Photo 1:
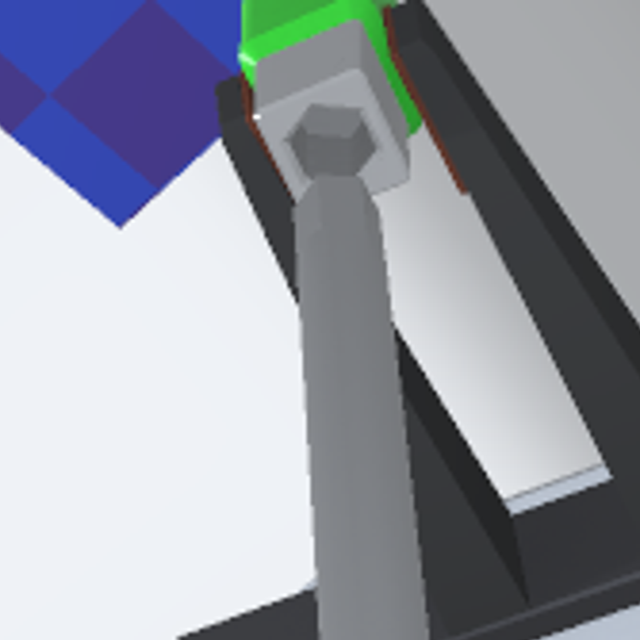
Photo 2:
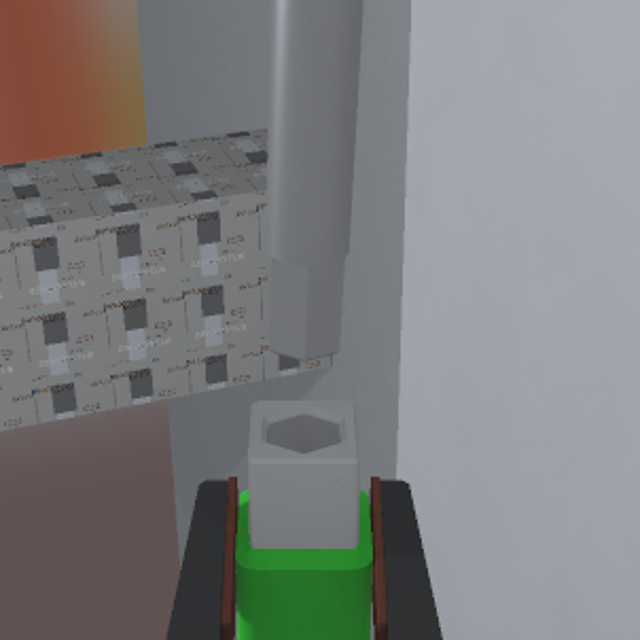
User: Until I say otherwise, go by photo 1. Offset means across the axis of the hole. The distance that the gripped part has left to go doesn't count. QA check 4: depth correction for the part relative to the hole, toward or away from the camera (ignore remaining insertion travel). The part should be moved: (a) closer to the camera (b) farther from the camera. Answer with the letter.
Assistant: a
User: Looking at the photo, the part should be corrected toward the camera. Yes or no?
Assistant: Yes
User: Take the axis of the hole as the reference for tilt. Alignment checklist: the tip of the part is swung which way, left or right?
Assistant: left
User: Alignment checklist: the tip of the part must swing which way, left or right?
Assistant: right
